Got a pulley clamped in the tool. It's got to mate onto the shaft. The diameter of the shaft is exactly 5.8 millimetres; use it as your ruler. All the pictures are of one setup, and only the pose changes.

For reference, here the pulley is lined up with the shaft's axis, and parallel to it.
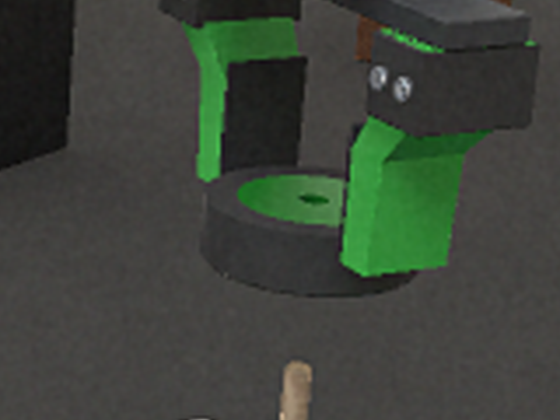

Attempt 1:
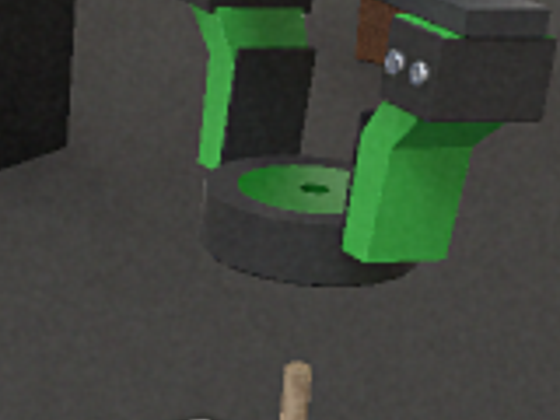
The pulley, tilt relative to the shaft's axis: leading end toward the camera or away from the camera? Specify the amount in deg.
toward, 0.1°
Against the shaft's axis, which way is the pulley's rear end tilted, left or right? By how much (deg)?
0.0°
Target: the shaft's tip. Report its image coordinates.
(298, 366)
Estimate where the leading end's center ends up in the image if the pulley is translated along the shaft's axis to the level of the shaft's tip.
(297, 366)

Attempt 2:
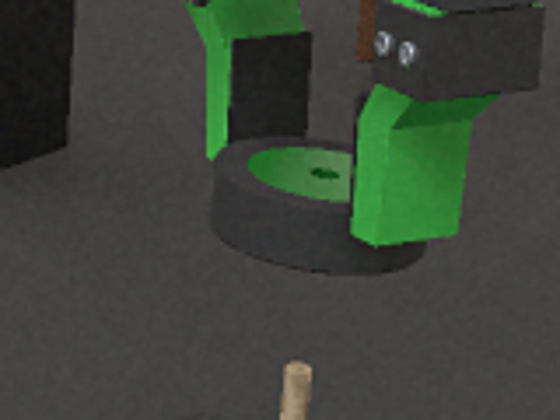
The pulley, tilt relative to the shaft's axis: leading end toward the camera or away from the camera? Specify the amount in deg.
away, 1.2°
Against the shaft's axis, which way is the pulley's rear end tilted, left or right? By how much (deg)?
right, 3.3°
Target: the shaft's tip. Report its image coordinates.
(298, 366)
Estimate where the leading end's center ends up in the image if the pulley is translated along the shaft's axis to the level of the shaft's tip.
(302, 368)

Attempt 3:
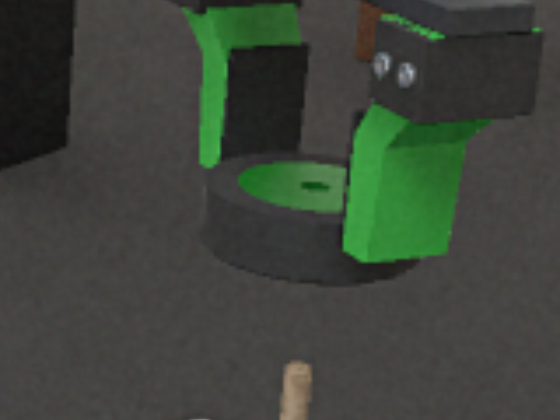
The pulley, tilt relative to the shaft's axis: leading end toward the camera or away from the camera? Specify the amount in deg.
away, 0.1°
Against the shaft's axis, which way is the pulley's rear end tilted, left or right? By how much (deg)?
right, 0.5°
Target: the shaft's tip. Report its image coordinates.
(298, 366)
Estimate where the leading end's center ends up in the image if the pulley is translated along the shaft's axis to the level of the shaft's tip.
(298, 366)

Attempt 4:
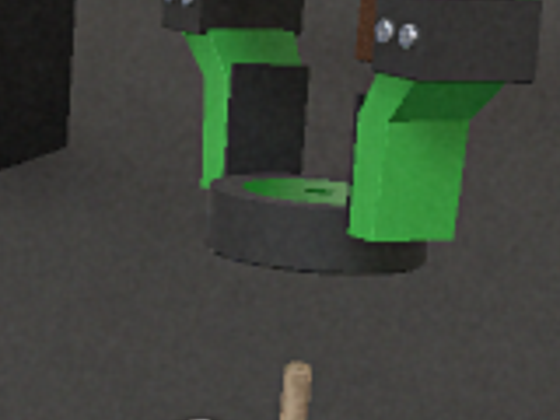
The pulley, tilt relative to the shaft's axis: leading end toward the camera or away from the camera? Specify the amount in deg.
toward, 9.3°
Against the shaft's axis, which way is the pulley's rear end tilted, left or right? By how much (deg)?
left, 0.8°
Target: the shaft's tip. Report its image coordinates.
(298, 366)
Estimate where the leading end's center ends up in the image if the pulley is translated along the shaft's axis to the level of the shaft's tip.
(303, 367)

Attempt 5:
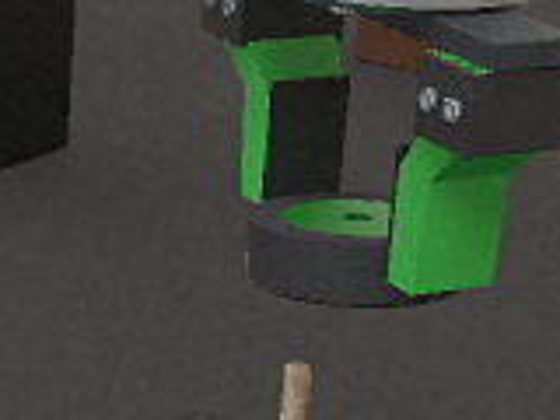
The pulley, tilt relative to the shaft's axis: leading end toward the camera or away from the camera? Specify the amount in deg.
toward, 5.0°
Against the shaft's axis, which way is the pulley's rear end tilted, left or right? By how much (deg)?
left, 3.1°
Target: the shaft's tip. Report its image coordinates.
(298, 366)
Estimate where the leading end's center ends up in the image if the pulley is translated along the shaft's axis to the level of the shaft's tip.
(346, 368)
